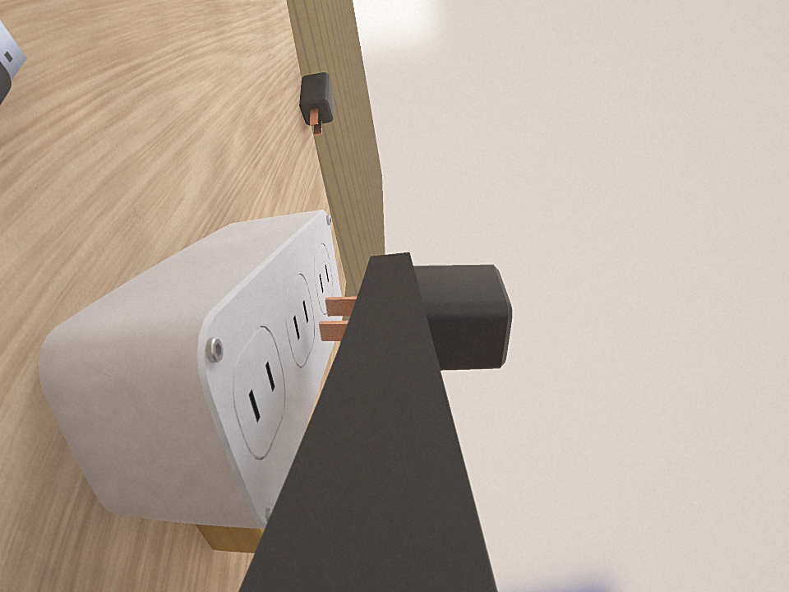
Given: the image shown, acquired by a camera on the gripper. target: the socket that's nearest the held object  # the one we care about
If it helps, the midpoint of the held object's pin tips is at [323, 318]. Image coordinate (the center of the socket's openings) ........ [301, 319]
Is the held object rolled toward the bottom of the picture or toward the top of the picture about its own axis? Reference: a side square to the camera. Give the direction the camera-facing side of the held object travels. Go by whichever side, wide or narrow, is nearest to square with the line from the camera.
down

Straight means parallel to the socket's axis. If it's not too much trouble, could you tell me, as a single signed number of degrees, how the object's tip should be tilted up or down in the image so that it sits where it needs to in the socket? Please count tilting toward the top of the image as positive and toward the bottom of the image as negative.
-4.6°

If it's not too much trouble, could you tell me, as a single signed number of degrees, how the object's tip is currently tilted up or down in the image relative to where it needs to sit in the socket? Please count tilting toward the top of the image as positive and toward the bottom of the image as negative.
+4.6°

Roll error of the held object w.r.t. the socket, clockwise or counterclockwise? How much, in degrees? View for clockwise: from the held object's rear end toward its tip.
12.9° counterclockwise

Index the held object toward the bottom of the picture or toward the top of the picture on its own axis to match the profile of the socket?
up

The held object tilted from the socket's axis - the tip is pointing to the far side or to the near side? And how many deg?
2.0° to the near side

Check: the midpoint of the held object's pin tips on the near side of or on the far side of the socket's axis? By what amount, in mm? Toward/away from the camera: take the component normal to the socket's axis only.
1 mm to the far side

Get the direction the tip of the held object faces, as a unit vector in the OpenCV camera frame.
[-1.00, 0.02, 0.03]

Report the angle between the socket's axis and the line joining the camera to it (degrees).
74.3

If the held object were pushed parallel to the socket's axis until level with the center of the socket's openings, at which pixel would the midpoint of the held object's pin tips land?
[302, 320]

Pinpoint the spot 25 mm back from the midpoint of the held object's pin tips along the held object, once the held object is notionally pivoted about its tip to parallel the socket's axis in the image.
[405, 310]
